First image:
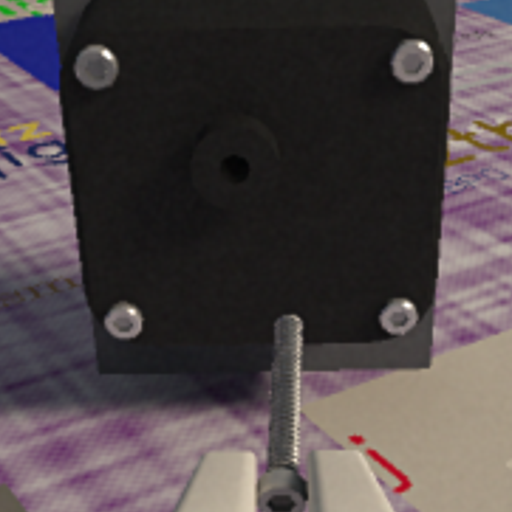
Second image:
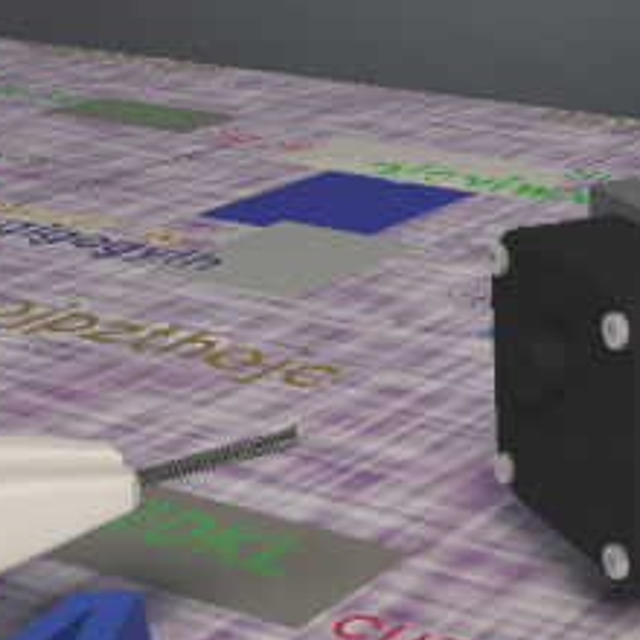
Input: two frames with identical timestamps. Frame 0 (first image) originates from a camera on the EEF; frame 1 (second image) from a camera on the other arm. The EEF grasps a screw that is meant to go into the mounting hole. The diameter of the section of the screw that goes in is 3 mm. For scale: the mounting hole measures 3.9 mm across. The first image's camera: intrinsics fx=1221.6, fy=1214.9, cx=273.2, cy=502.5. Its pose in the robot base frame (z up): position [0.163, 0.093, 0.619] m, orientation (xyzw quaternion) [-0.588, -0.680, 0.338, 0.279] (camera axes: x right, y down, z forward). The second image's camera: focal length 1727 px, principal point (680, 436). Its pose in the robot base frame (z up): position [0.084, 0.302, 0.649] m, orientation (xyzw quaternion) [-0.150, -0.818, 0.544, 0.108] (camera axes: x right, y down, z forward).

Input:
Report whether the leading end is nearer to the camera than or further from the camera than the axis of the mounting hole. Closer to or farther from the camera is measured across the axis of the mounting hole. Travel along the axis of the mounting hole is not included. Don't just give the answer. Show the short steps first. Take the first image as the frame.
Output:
The first image: leading end at (288, 325), mounting hole at (234, 169)
The second image: leading end at (298, 435), mounting hole at (524, 367)
Let g be the gap along the axis, d the offset away from the first image's camera, and s the offset to the right in the first image
s ≈ 6.4 mm
In the first image it looks 15.4 mm out along the axis: 0.39 g + 0.92 d - 0.05 s = 15.4
In the second image it looks 32.6 mm out along the axis: 0.92 g + 0.16 d - 0.36 s = 32.6
Solving: g = 37.8 mm, d = 1.1 mm
Answer: Further

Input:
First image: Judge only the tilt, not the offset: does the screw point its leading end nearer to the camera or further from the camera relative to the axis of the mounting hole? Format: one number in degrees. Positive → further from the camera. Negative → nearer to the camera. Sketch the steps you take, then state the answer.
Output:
Leading end at (288, 325)
20 mm back along its center line: (283, 451)
If it were straight, that would be at (292, 434)
The difference has a component of 18.4 px further from the camera
At about 8.84 px/mm, that's 18.4 / 8.84 = 2.1 mm
Its back end leans asin(2.1 / 20) = 6° that way, so its leading end points nearer to the camera
Answer: -6

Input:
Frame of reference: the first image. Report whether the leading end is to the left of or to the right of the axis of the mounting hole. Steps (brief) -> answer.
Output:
Leading end at (288, 325), mounting hole at (234, 169)
Gap along the axis ≈ 37.9 mm
Pushed straight in, it lands at (284, 179)
Its miss has a component of 50.0 px to the right
Scale that way ≈ 7.78 px/mm
Offset = 50.0 / 7.78 = 6.4 mm
Answer: Right

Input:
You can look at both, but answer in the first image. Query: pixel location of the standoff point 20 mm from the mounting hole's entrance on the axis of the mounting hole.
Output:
(231, 238)

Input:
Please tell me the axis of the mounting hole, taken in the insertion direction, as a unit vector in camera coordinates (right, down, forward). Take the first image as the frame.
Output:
[-0.01, -0.62, 0.79]

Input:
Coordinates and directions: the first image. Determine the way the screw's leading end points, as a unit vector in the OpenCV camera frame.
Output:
[0.03, -0.69, 0.72]

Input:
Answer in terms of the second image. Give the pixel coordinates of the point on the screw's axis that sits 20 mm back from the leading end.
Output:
(154, 475)

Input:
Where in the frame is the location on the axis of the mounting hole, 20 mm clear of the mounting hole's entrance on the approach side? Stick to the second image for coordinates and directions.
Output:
(401, 389)

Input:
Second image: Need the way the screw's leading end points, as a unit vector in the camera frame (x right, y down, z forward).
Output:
[0.88, -0.26, 0.40]

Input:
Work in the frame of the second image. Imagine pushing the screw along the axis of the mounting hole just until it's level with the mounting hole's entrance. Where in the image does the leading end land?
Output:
(543, 389)
